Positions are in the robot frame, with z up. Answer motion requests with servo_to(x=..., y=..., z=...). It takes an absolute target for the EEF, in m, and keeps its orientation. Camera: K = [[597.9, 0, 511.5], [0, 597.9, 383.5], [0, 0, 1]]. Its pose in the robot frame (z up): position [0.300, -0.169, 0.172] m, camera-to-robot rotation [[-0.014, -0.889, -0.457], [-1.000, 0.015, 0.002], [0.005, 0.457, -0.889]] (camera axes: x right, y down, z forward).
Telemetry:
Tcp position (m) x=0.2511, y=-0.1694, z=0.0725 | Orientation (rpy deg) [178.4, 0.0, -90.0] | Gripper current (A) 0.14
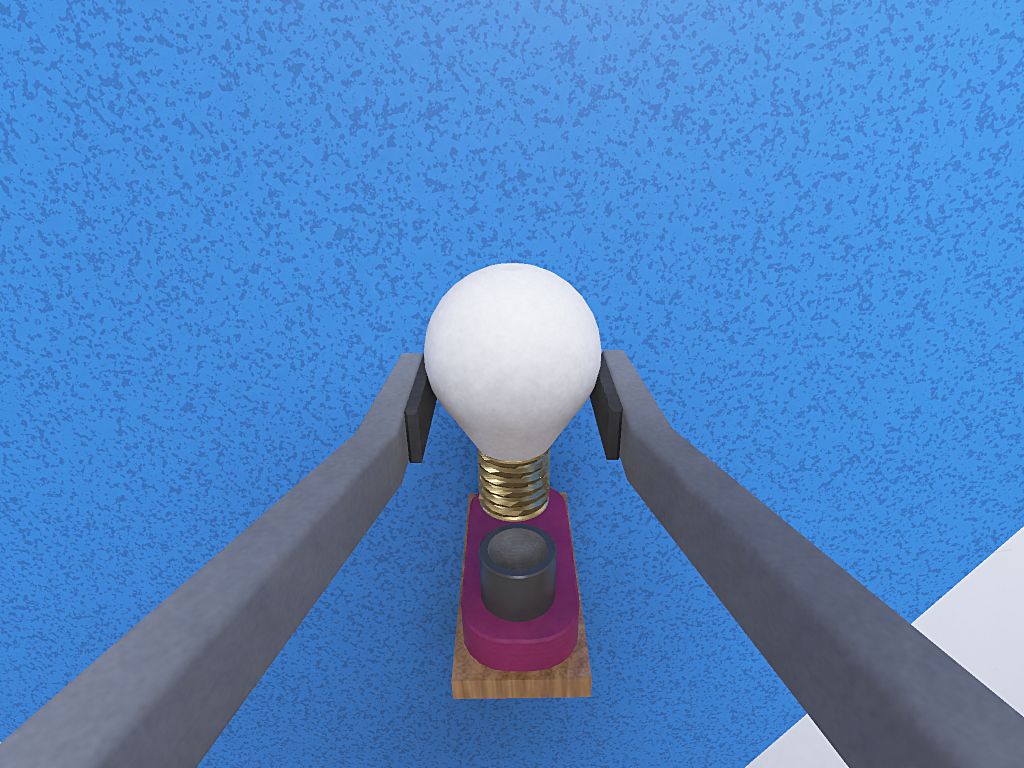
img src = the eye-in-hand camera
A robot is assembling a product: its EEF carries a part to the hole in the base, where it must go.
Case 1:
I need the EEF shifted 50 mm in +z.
servo_to(x=0.2511, y=-0.1694, z=0.1225)
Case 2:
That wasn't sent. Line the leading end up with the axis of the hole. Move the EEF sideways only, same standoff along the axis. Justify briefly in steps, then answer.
Now at x=0.2511, y=-0.1694, z=0.0725
Move by x=0.0000, y=-0.0006, z=-0.0214
x: 0.2511 + 0.0000 = 0.2511
y: -0.1694 - 0.0006 = -0.1700
z: 0.0725 - 0.0214 = 0.0511
Final answer: servo_to(x=0.2511, y=-0.1700, z=0.0511)
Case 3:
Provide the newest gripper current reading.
0.14 A
